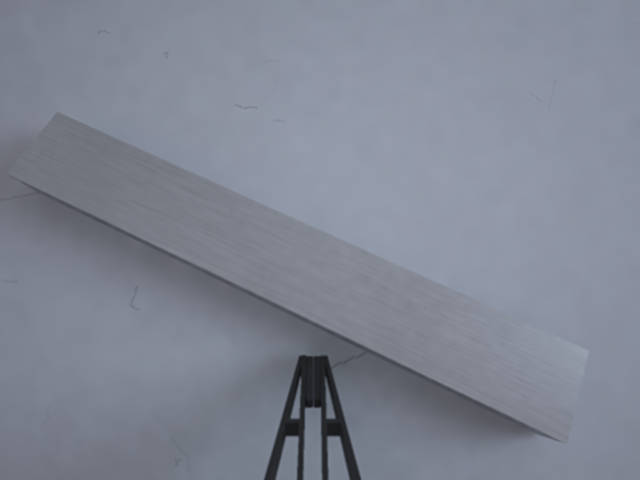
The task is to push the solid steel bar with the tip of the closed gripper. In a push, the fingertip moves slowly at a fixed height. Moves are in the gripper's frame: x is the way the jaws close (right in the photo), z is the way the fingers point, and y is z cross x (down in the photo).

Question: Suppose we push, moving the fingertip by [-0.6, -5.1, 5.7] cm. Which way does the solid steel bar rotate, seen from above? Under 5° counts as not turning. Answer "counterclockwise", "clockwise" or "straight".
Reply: counterclockwise

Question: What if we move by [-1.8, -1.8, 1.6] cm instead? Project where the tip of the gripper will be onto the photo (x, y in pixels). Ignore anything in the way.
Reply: [263, 291]

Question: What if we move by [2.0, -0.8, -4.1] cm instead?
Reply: [390, 465]
